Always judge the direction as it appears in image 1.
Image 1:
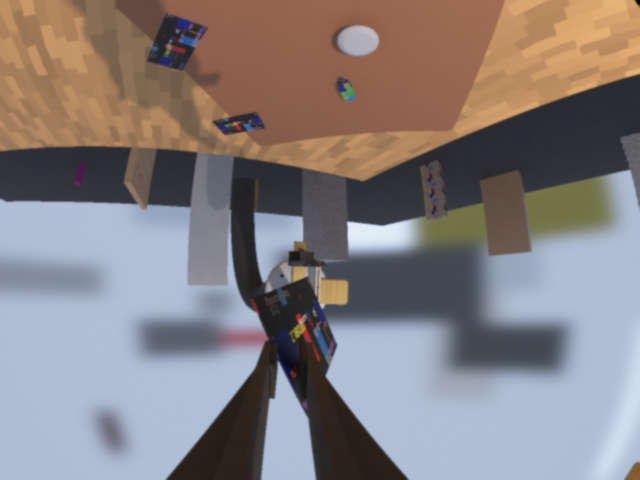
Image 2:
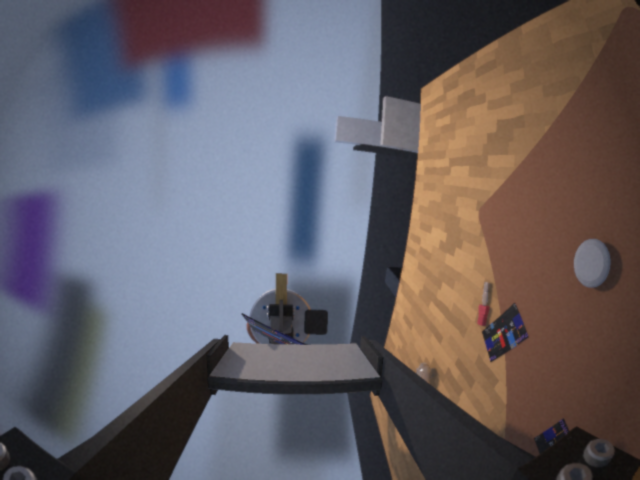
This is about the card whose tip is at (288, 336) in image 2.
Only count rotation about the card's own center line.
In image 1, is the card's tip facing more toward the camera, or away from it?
Away
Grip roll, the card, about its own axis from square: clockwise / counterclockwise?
Counterclockwise
